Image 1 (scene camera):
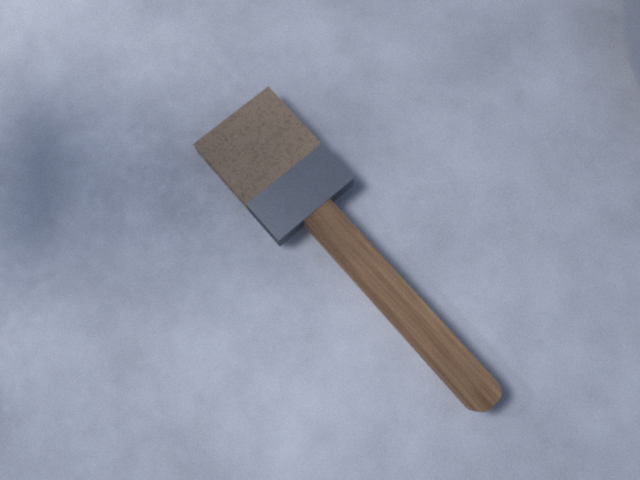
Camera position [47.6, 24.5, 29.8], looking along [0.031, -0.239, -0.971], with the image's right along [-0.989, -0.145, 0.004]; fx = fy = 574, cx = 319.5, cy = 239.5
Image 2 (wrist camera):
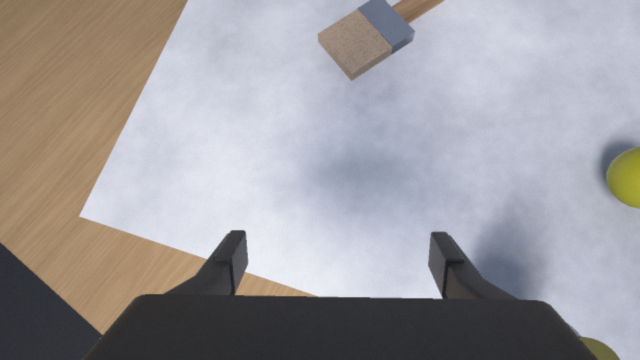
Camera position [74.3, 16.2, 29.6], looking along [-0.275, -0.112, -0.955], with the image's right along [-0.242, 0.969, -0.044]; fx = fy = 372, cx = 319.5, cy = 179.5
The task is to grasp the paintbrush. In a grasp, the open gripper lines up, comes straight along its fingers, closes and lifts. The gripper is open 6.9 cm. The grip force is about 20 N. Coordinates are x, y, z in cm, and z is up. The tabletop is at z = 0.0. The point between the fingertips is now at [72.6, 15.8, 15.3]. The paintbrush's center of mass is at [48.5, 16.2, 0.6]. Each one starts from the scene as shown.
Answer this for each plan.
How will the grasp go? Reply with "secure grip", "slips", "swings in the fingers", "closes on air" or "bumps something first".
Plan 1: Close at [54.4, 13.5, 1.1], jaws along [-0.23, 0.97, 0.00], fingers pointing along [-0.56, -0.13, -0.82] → slips
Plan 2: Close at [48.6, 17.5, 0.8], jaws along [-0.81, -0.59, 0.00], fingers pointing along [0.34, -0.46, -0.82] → secure grip
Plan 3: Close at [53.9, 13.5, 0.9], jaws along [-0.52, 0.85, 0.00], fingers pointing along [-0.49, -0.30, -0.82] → bumps something first
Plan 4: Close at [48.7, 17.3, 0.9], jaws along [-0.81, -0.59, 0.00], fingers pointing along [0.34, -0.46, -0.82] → secure grip
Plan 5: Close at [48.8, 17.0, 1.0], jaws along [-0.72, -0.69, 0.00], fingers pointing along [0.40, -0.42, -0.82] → secure grip
